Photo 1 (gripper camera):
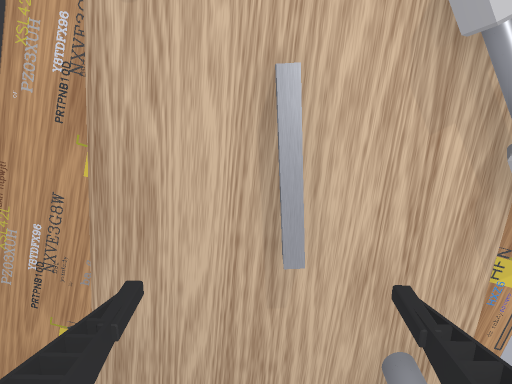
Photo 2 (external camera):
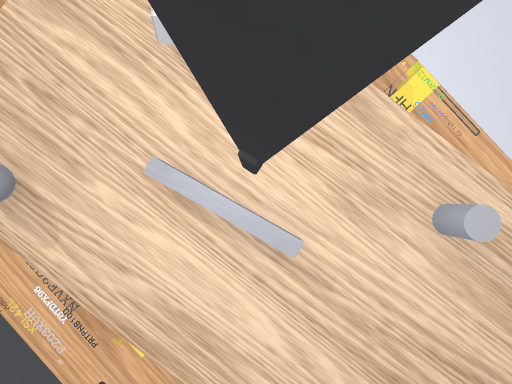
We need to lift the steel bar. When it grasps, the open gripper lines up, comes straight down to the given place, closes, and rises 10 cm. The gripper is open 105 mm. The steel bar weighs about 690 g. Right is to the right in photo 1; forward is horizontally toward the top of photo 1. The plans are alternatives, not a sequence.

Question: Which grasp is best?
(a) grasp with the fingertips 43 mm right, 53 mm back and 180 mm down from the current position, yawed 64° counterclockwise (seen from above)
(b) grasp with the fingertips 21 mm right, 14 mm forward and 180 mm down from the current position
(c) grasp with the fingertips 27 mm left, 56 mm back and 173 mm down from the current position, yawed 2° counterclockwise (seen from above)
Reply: (b)

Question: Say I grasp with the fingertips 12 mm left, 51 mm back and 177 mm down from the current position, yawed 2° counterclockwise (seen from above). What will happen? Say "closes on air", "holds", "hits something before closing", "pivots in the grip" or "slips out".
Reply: pivots in the grip
